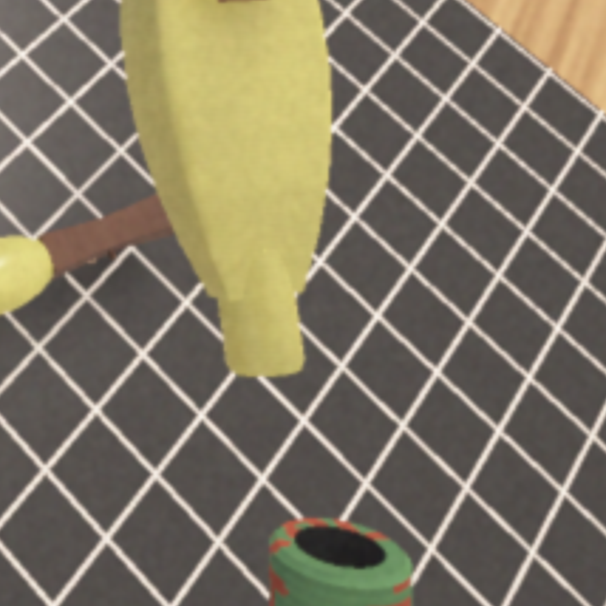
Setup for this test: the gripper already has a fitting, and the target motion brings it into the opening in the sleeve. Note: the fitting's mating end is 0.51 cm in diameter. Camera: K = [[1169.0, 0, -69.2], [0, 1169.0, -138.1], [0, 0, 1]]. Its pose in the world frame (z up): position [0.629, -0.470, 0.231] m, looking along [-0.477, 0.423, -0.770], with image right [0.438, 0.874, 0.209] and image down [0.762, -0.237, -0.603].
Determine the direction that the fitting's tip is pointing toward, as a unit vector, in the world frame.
[0.88, -0.26, -0.39]
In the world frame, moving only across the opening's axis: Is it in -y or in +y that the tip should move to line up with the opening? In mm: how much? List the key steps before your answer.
Move right ≈ 4.5 mm, along [0.57, 0.70, 0.43]
Move away from the camera ≈ -4.8 mm, along [-0.24, 0.64, -0.73]
y: 4.5 × 0.7 + -4.8 × 0.64 = 0.1 mm
Answer: +y, 0.1 mm
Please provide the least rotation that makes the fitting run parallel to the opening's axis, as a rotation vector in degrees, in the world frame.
[1, 10, -4]
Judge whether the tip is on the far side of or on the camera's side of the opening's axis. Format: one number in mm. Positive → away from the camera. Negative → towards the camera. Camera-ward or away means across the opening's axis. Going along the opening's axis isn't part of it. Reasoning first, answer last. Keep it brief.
Tip at (265, 369), opening at (339, 546)
Gap along the axis ≈ 8.3 mm
Pushed straight in, it lands at (264, 500)
Its miss has a component of 33.3 px away from the camera
Scale that way ≈ 6.92 px/mm
Offset = 33.3 / 6.92 = 4.8 mm
Answer: 4.8
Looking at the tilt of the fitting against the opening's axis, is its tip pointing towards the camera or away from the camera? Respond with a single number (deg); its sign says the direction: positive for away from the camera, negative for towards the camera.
-6
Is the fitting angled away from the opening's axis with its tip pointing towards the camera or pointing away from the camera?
towards
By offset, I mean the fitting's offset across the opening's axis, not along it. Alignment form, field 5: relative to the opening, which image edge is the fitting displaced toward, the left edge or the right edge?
Left edge
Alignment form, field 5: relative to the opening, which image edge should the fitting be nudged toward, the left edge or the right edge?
Right edge
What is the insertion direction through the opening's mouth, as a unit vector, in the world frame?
[0.79, -0.31, -0.54]
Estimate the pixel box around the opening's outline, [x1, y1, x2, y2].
[294, 525, 386, 568]
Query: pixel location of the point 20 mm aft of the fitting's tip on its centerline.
(224, 63)
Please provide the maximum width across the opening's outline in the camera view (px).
95 px
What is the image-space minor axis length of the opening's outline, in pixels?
39 px
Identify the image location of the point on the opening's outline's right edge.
(386, 554)
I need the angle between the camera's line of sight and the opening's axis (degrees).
67°
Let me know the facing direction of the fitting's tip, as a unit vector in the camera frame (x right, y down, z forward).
[0.08, 0.97, -0.23]
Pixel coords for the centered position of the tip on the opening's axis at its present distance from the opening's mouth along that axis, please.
(340, 404)
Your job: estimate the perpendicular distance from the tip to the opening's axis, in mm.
6.6 mm
